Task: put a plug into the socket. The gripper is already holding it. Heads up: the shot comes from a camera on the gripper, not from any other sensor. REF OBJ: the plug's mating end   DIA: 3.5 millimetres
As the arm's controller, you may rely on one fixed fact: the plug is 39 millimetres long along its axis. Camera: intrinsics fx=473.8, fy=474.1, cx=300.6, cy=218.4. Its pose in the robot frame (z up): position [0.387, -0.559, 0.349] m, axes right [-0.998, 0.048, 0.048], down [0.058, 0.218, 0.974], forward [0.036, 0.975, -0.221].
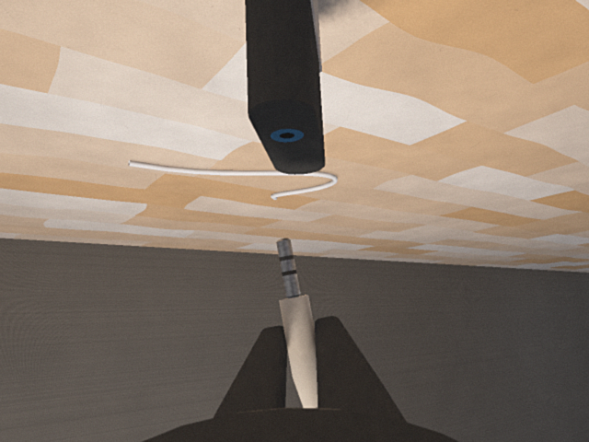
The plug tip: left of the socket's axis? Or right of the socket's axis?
Left

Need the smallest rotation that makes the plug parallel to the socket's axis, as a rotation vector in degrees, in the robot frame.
[5, 8, 0]

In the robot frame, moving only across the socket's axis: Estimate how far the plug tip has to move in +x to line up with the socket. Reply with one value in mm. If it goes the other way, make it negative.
-2.1
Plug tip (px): [283, 238]
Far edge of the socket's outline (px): [287, 138]
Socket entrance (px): [287, 135]

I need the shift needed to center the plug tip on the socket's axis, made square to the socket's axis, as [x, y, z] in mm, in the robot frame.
[-2.1, -1.2, 0.0]
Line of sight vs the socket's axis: 67 degrees
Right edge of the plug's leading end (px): [288, 238]

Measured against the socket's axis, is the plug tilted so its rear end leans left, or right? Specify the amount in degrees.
8 degrees right

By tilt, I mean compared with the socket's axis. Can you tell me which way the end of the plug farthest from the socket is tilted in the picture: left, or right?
Right

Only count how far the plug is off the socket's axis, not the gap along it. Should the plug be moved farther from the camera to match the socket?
No

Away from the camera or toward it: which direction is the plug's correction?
Toward the camera.

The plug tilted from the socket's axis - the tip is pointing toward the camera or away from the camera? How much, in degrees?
5 degrees toward
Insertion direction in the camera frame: [-0.05, -0.97, 0.22]
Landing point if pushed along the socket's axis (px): [278, 138]
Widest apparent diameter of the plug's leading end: 10 px
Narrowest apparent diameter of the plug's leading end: 1 px
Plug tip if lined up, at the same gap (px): [291, 237]

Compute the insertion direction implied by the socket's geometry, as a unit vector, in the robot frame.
[0.00, 0.00, -1.00]
